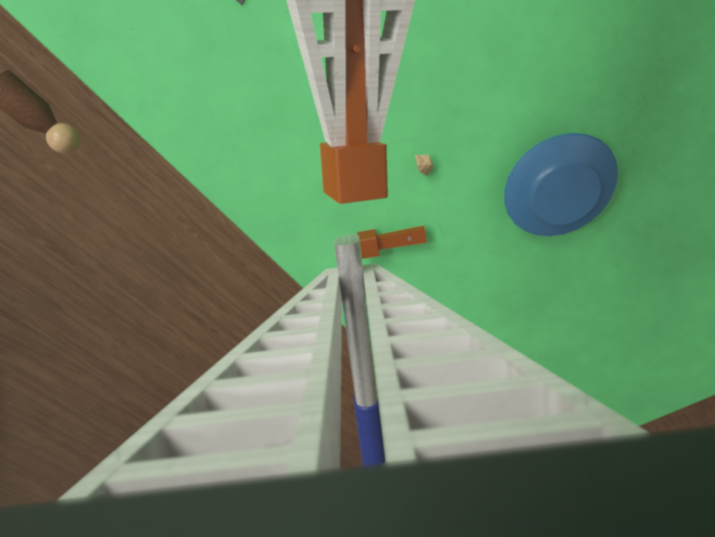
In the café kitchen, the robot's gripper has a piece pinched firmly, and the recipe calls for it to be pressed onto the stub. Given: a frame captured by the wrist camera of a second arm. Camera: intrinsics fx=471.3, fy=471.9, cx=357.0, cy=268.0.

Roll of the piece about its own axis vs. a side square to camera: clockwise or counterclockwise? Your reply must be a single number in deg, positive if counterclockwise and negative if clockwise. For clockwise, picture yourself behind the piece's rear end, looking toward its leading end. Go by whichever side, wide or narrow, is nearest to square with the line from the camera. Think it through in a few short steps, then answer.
Across its leading end, its midline runs from x=330, y=198 to x=378, y=192
Square to the camera, that would run from x=329, y=196 to x=379, y=193
So it's rolled about 18° counterclockwise
=> 18

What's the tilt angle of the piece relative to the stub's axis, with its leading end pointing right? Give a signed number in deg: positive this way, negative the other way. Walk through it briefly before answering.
Leading end at x=354, y=195
30 mm back along its center line: x=349, y=98
If it were straight, that would be at x=343, y=98
The difference has a component of 6.2 px right
At about 3.28 px/mm, that's 6.2 / 3.28 = 1.9 mm
Its rear end leans asin(1.9 / 30) = 4° that way, so its leading end points left
=> -4

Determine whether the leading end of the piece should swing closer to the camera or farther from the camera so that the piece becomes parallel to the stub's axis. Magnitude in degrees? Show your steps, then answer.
If it were straight, the piece would be seen about 78° from end-on
It's seen about 77° from end-on
Its rear end leans 78 - 77 = 1° closer to the camera, so its leading end points farther from the camera
=> 1° closer

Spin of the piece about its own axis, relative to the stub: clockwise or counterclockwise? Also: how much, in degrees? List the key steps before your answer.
Across its leading end, its midline runs from x=330, y=198 to x=378, y=192
Matched to the stub, that would run from x=329, y=196 to x=379, y=193
So it's rolled about 17° counterclockwise
=> 17° counterclockwise

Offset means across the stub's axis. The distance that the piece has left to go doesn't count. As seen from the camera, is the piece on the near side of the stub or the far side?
far

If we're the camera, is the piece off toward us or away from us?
away from us
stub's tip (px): x=346, y=239
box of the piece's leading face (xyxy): [322, 186, 389, 204]
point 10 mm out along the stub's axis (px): x=342, y=207
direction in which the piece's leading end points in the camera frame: [0.05, 0.93, 0.37]
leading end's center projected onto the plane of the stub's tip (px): x=357, y=222
